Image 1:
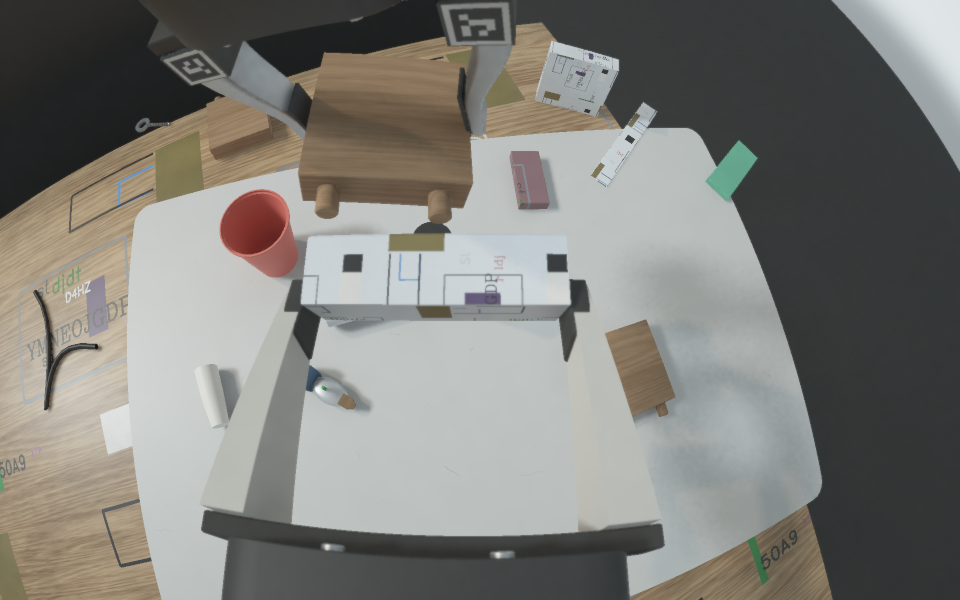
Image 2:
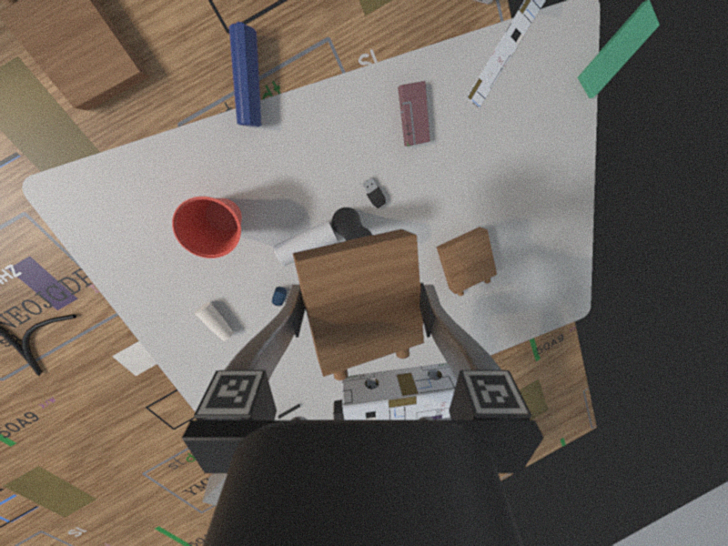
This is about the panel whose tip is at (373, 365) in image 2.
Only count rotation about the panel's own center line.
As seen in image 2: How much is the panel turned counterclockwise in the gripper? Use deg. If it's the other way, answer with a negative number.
18.9
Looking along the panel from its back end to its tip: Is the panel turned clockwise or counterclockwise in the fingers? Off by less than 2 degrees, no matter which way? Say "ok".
counterclockwise
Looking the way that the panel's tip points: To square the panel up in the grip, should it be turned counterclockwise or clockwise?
clockwise
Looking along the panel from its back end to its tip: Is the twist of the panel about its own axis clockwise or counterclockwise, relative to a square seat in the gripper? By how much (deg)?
counterclockwise, 18.9 degrees
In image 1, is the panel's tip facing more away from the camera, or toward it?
toward
